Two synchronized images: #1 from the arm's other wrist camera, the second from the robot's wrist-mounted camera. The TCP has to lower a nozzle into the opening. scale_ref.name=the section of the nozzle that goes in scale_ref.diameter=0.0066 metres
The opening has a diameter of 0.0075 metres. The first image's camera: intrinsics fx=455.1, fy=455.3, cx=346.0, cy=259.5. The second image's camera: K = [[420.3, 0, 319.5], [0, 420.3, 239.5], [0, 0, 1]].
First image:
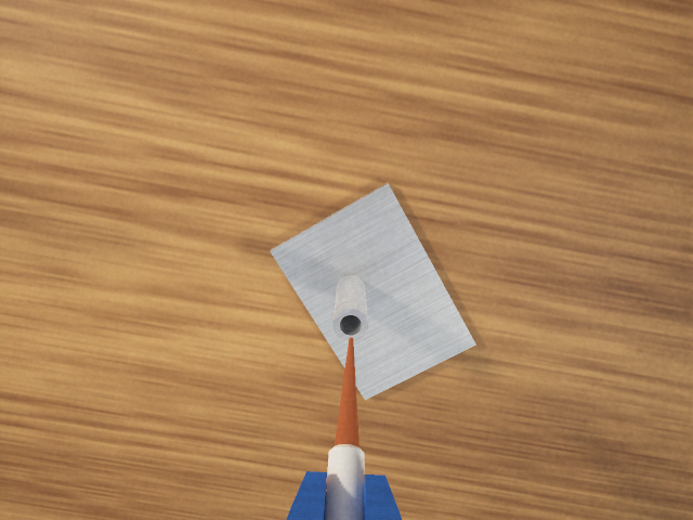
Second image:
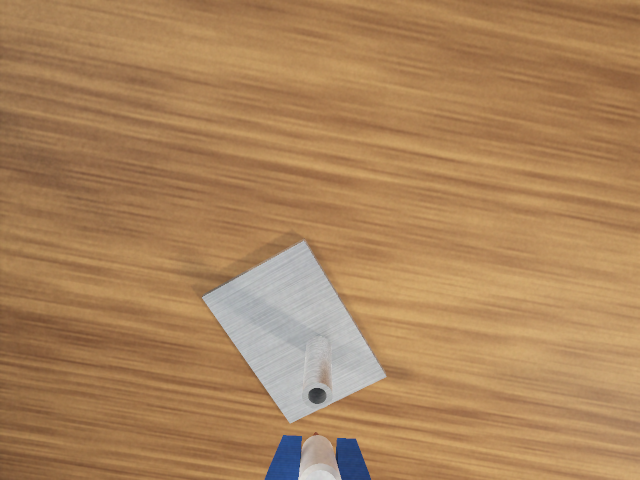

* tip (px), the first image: (351, 338)
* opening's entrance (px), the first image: (350, 325)
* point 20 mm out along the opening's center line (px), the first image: (350, 352)
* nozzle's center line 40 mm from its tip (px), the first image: (345, 477)
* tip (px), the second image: (315, 434)
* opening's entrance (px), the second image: (317, 395)
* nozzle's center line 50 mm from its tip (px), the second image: (318, 465)
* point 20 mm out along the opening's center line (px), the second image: (316, 431)
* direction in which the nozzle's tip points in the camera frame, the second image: [-0.02, 0.29, 0.96]
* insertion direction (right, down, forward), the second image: [0.01, -0.27, 0.96]
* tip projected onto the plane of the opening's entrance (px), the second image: (316, 403)
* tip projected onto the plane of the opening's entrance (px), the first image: (351, 316)

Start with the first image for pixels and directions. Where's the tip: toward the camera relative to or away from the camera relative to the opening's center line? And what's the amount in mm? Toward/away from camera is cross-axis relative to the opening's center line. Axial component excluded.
toward, 3.3 mm

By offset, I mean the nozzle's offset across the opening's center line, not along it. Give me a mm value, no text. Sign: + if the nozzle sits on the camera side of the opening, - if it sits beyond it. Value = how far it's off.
3.3

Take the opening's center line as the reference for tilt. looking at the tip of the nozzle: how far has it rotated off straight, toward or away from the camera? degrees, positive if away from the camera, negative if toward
-32°

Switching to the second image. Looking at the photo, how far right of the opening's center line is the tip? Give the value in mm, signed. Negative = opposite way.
-0.1
